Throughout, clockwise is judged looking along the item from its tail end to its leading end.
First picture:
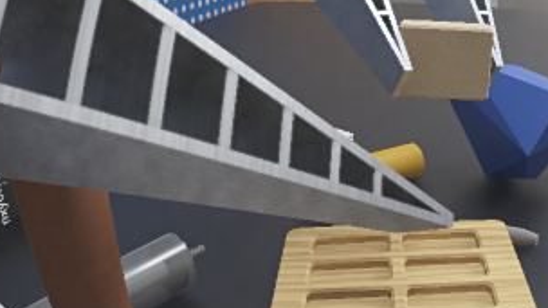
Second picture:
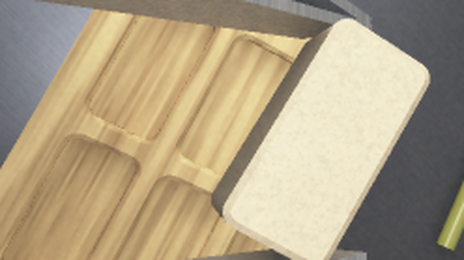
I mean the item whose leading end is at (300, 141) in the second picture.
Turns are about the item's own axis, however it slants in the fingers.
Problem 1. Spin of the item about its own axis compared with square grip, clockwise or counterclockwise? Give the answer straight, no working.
Clockwise

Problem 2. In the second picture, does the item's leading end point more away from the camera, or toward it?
Away
